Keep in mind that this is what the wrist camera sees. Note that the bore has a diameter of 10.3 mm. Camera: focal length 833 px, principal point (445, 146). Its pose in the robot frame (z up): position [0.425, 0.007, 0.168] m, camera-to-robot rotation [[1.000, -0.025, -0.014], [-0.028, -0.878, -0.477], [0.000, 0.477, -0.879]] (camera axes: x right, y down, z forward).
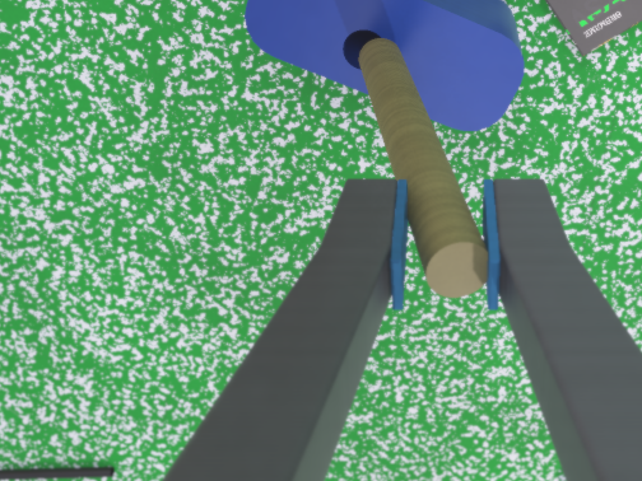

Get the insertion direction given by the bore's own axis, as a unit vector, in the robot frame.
[0.00, 0.00, -1.00]

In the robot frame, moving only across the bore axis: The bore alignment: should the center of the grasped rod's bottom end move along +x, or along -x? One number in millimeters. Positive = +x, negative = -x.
-3.9

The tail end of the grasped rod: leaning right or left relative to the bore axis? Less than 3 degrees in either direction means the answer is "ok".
right

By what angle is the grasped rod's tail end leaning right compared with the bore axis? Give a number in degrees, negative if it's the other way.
12

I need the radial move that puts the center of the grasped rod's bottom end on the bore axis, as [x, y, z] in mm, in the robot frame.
[-3.9, 0.6, 0.0]
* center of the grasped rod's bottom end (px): (380, 58)
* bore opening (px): (364, 50)
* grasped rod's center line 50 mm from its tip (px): (418, 161)
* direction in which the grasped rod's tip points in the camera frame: [-0.21, -0.47, 0.86]
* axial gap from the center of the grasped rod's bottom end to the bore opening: 3.9 mm
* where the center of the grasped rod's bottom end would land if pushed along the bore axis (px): (381, 52)
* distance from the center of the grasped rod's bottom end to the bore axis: 4.0 mm
